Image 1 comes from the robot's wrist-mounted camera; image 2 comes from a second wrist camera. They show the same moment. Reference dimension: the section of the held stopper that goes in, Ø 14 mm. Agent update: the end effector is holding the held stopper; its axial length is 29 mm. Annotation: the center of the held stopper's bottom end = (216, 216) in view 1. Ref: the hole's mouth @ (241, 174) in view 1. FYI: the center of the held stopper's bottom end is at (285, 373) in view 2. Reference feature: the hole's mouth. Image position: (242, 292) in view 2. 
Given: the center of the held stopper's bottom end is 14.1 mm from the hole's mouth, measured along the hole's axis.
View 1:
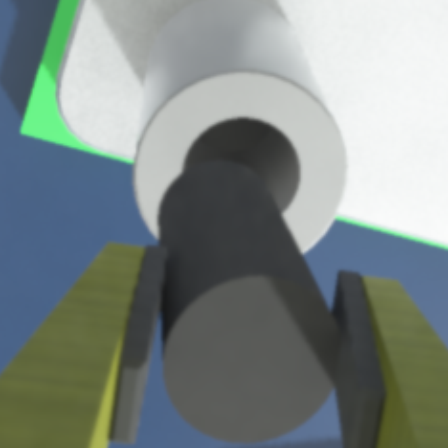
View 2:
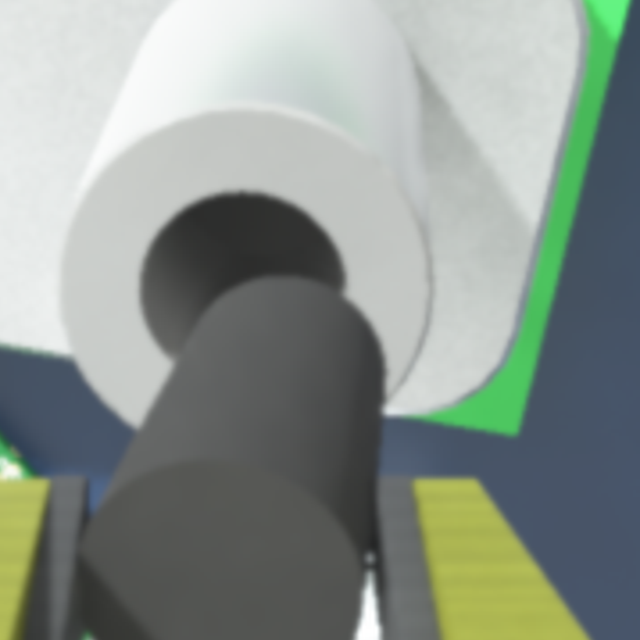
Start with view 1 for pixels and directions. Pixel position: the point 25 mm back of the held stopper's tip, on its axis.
(246, 334)

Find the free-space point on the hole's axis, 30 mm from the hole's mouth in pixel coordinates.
(258, 288)

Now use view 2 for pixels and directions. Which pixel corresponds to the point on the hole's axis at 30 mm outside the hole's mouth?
(211, 477)

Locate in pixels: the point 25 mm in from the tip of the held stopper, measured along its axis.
(230, 554)

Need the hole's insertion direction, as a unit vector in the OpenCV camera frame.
[0.08, -0.48, 0.87]

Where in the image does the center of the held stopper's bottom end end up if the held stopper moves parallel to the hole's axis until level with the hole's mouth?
(294, 295)

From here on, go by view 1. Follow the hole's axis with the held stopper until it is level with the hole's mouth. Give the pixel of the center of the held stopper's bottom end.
(212, 170)

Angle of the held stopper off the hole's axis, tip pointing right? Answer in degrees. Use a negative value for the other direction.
-4

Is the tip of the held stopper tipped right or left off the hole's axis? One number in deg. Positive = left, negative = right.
4

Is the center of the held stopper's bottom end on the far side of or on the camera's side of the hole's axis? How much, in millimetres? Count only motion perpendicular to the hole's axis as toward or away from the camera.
Camera's side, 1.0 mm

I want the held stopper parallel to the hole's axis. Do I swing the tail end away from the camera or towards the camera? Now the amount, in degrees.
Towards, 1 degree
